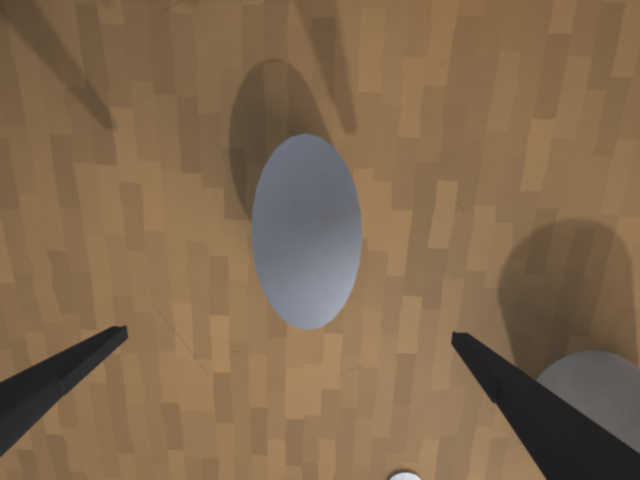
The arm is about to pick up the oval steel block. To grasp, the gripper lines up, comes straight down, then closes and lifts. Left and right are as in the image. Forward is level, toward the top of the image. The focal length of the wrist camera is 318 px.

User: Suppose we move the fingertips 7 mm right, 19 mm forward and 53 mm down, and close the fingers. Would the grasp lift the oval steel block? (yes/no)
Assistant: yes

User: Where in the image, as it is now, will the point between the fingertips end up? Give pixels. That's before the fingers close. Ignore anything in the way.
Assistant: (315, 239)

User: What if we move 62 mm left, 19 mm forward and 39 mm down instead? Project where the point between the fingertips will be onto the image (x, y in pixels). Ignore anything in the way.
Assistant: (154, 247)

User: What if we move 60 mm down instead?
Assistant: (301, 272)

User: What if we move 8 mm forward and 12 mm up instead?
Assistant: (284, 331)
